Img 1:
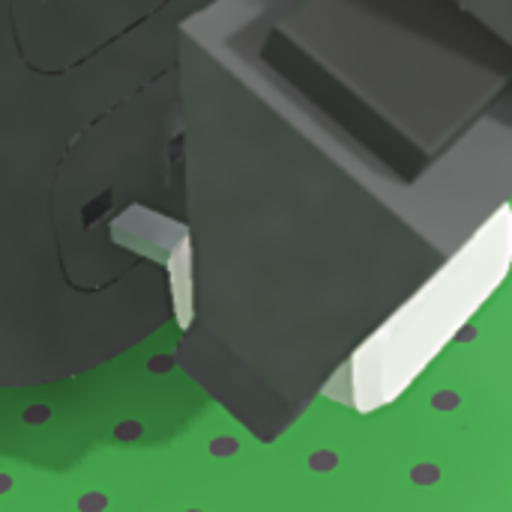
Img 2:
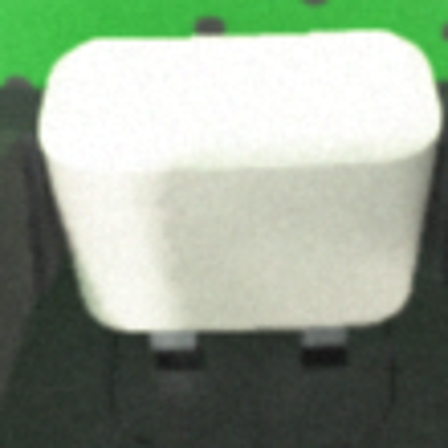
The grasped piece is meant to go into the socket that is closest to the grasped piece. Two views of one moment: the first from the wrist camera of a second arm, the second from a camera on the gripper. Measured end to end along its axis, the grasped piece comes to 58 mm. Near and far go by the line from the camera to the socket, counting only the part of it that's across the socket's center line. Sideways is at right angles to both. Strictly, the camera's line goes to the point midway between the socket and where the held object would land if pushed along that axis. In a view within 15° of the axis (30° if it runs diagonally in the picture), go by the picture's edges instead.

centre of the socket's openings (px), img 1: (141, 176)
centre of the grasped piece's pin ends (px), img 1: (163, 187)
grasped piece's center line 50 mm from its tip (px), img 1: (408, 287)
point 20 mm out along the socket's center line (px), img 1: (230, 215)
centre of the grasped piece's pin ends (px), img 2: (249, 338)
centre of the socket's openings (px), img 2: (252, 356)
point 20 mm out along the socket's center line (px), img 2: (252, 291)
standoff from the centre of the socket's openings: 4.6 mm
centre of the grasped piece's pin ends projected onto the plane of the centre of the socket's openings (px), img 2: (249, 351)
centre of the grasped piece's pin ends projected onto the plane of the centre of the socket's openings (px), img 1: (144, 178)
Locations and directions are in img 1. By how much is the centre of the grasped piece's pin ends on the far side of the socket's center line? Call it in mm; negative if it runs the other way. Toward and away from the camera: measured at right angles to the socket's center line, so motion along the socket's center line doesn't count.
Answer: 0.9
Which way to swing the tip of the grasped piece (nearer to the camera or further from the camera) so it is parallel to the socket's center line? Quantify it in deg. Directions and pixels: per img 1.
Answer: further, 1°
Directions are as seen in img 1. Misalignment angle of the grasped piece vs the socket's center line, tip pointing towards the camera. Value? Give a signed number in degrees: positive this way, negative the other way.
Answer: 1
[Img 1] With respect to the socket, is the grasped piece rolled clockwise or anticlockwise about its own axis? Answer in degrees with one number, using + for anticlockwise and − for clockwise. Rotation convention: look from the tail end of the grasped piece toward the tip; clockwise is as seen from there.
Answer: 0
